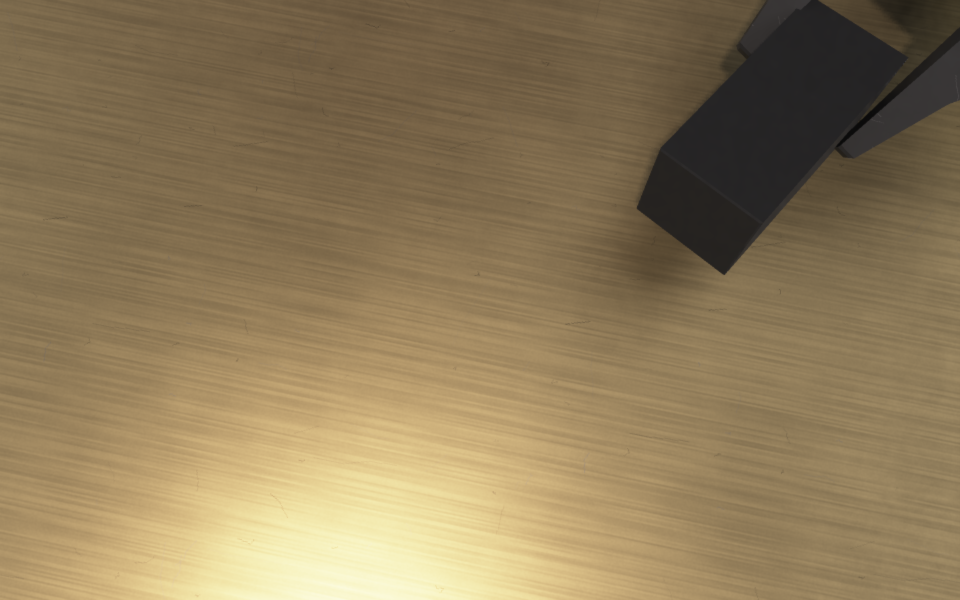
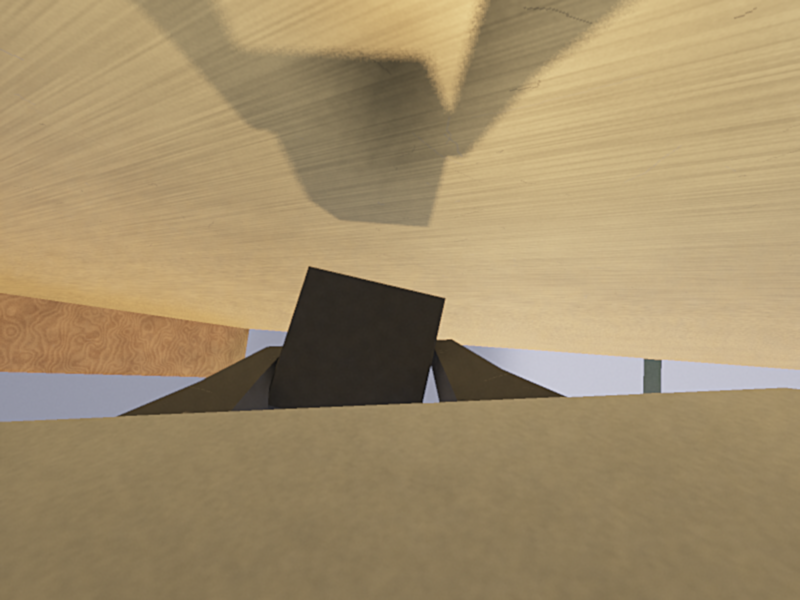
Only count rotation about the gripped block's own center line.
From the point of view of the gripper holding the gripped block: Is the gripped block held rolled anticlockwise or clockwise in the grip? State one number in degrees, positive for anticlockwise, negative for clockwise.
-16.0
